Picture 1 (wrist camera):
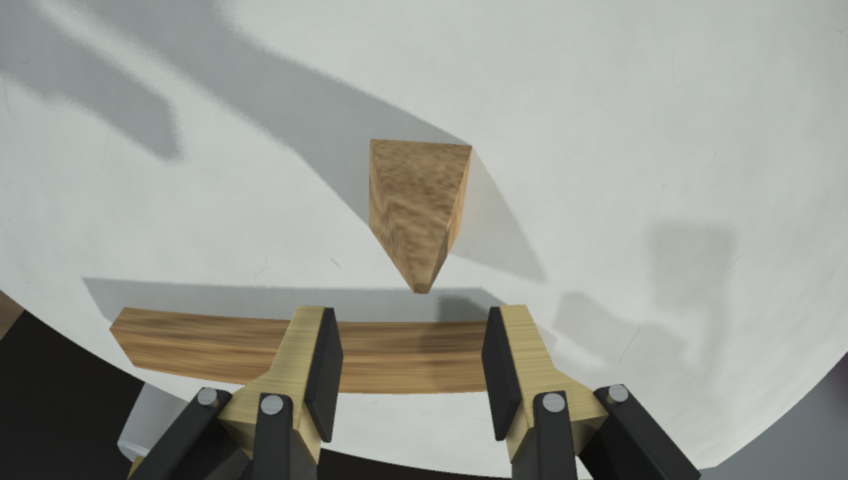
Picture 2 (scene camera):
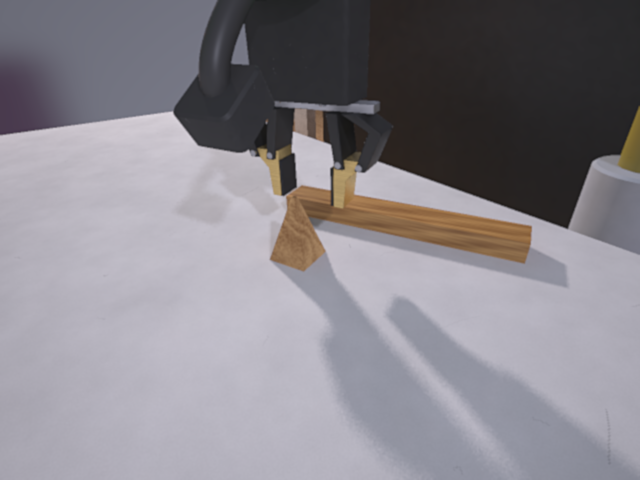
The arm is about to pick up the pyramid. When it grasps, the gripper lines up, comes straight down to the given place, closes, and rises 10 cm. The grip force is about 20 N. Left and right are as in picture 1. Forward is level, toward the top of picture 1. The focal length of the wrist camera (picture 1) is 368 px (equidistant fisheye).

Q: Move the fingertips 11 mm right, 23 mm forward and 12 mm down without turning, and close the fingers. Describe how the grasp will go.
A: It's held firmly, and lifts cleanly.
